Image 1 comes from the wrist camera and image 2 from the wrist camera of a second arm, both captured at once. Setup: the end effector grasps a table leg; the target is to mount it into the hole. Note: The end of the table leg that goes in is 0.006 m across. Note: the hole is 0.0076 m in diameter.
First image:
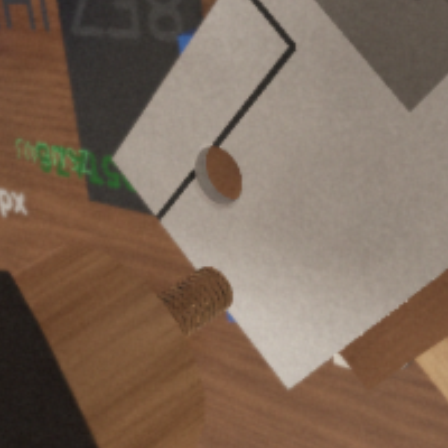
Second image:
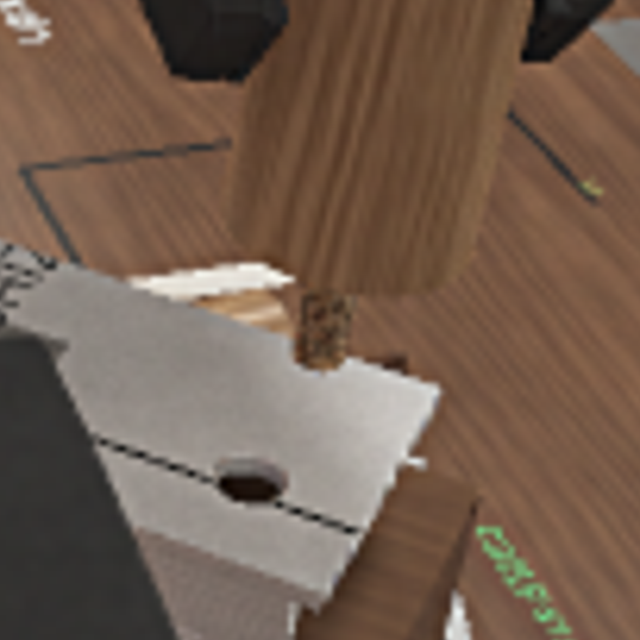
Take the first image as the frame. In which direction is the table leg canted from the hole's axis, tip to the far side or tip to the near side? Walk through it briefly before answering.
Tip at (215, 287)
20 mm back along its center line: (92, 369)
If it were straight, that would be at (91, 360)
The difference has a component of 2.7 px to the far side
At about 5.07 px/mm, that's 2.7 / 5.07 = 0.5 mm
Its rear end leans asin(0.5 / 20) = 1° that way, so its tip points to the near side
So: Near side
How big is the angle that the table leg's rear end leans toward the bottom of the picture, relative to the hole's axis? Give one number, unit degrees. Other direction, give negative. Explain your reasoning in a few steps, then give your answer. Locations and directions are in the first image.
Tip at (215, 287)
20 mm back along its center line: (92, 369)
If it were straight, that would be at (91, 360)
The difference has a component of 8.5 px toward the bottom of the picture
At about 9.34 px/mm, that's 8.5 / 9.34 = 0.9 mm
Its rear end leans asin(0.9 / 20) = 3° that way, so its tip points toward the top of the picture
So: 3
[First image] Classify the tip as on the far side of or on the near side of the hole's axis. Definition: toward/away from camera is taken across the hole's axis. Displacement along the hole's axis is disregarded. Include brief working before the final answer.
The first image: tip at (215, 287), hole at (215, 177)
The second image: tip at (316, 356), hole at (250, 477)
Let g be the gap along the axis, d the offset away from the first image's camera, and s the offset downward in the first image
s ≈ 11.6 mm
In the first image it looks 5.6 mm out along the axis: 0.73 g + 0.69 d - 0.04 s = 5.6
In the second image it looks 13.8 mm out along the axis: 0.77 g - 0.32 d + 0.55 s = 13.8
Solving: g = 9.2 mm, d = -1.0 mm
So: Near side
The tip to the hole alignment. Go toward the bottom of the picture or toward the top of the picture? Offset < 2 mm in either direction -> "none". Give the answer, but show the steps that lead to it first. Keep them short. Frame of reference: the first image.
Tip at (215, 287), hole at (215, 177)
Gap along the axis ≈ 9.3 mm
Pushed straight in, it lands at (265, 258)
Its miss has a component of 95.1 px toward the bottom of the picture
Scale that way ≈ 8.2 px/mm
Offset = 95.1 / 8.2 = 11.6 mm
So: Up
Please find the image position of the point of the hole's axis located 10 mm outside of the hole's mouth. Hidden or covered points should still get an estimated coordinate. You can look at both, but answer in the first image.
(159, 205)
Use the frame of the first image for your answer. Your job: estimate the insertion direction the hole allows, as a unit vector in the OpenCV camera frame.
[0.74, -0.41, 0.53]
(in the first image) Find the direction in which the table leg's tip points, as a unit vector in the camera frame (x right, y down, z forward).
[0.73, -0.46, 0.51]
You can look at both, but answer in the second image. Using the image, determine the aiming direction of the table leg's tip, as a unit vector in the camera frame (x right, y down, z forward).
[-0.13, 0.81, 0.57]
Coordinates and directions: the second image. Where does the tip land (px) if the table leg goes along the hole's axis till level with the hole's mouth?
(304, 424)
